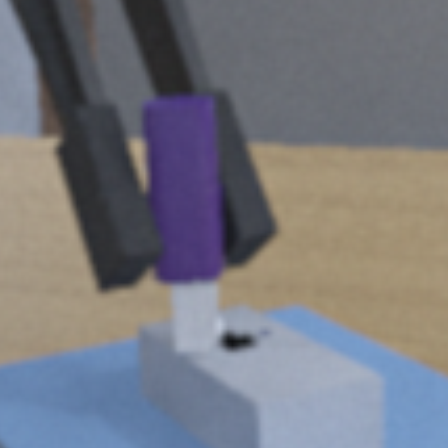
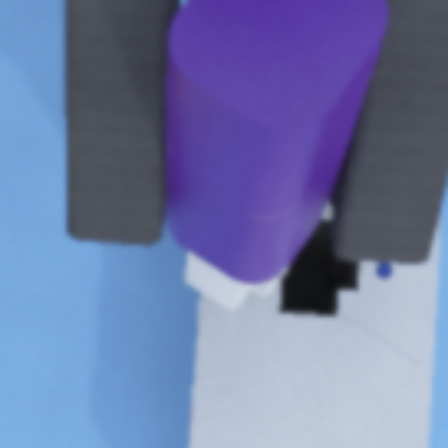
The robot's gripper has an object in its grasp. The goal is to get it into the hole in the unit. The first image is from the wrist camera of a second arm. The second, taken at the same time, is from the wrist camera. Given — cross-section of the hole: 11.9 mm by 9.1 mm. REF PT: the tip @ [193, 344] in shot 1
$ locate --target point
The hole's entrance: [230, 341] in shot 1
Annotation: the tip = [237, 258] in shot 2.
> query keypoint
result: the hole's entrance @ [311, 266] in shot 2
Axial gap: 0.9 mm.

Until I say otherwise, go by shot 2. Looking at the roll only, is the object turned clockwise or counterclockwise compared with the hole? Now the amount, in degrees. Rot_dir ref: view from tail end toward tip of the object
30° clockwise

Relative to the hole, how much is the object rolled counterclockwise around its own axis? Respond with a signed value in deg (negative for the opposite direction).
-30

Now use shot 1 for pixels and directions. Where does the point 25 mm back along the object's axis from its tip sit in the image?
[185, 227]

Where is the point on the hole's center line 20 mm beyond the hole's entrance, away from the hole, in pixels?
[226, 249]

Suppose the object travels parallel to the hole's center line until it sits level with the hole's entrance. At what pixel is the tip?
[193, 348]

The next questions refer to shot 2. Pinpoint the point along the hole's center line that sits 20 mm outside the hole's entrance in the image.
[334, 204]

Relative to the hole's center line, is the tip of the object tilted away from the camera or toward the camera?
Toward

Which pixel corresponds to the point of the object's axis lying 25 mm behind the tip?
[253, 167]

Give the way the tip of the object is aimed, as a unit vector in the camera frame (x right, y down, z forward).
[0.01, 0.14, 0.99]

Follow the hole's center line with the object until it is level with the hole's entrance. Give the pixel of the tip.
[237, 260]

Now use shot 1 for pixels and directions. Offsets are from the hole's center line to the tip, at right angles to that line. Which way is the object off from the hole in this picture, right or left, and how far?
Left, 7.8 mm

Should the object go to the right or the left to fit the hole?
It should go to the right.

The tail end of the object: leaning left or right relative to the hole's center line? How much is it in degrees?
1° left
